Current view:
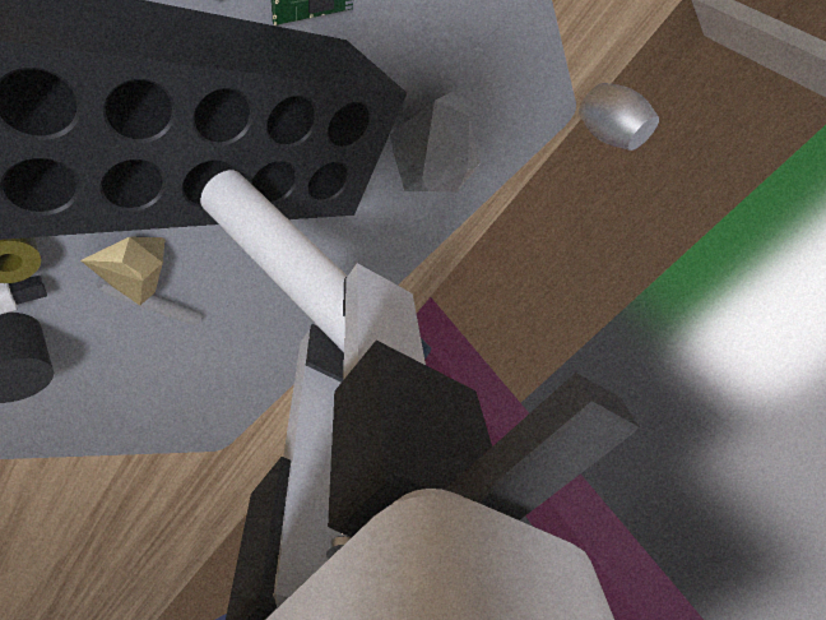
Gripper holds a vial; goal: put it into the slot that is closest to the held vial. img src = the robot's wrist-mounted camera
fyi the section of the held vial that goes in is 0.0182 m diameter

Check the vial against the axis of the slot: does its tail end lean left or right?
Right

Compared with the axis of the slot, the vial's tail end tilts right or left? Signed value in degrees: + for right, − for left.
10.5

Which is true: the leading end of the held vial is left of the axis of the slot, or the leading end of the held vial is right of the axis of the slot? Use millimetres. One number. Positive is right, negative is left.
2.2

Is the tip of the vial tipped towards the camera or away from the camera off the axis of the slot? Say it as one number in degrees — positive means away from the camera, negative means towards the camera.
-10.1

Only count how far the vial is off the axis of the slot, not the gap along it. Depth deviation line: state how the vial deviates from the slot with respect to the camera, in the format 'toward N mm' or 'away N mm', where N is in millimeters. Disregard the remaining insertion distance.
away 2.6 mm

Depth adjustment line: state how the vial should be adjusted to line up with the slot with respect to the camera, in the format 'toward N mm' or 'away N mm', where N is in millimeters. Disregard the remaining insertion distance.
toward 2.6 mm
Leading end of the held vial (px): (220, 189)
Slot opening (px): (210, 184)
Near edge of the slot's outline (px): (198, 166)
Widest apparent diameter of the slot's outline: 53 px
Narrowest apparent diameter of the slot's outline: 41 px
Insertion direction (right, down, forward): [-0.52, -0.69, 0.50]
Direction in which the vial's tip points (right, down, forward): [-0.68, -0.66, 0.32]
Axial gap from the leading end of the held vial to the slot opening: 2.2 mm
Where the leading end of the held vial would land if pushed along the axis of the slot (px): (218, 186)
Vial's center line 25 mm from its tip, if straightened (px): (249, 233)
